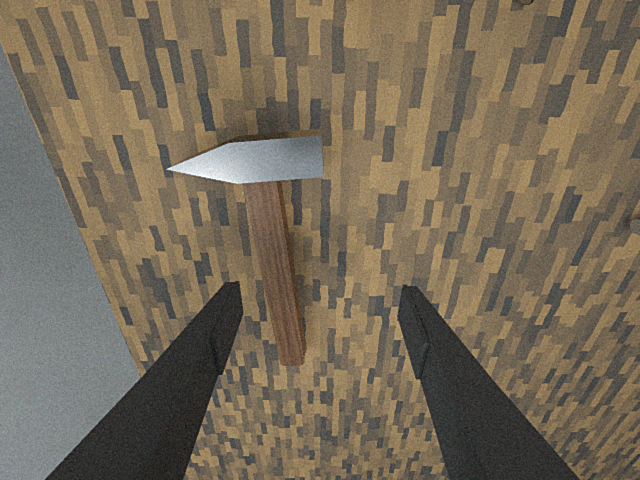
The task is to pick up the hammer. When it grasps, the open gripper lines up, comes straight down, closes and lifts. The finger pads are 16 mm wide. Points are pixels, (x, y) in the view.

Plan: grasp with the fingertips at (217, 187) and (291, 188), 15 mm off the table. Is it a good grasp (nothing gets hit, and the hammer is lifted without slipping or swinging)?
Yes.
